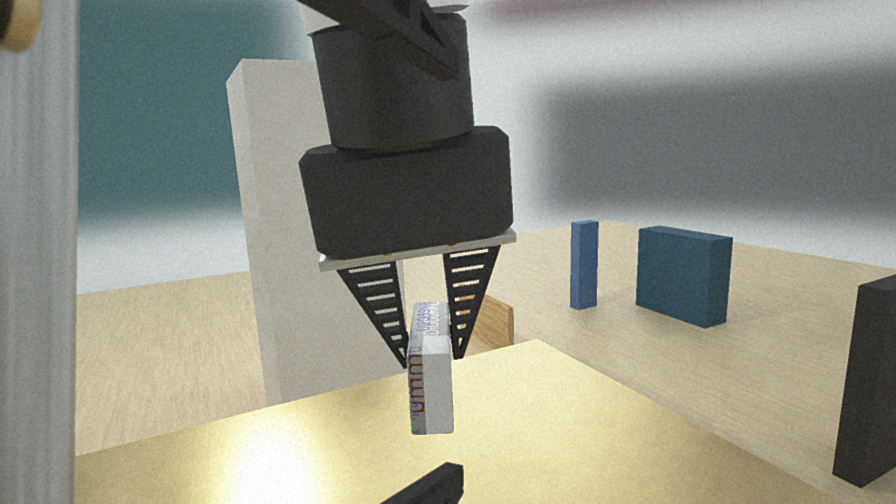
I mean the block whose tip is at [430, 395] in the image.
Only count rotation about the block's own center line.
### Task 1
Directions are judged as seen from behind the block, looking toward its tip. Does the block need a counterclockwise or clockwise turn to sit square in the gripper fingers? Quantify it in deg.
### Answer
clockwise, 5°

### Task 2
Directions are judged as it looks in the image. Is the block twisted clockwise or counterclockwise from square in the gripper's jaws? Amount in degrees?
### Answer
clockwise, 5°

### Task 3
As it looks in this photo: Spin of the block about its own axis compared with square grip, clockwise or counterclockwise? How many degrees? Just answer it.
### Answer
clockwise, 5°
